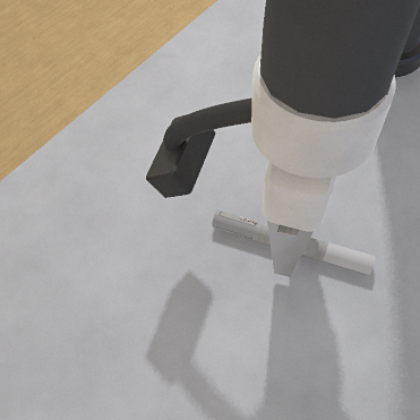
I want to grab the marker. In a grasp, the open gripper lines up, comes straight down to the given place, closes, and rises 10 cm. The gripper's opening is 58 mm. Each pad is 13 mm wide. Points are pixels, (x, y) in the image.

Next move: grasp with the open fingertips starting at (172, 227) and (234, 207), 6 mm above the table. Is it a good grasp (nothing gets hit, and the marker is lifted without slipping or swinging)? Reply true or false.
false
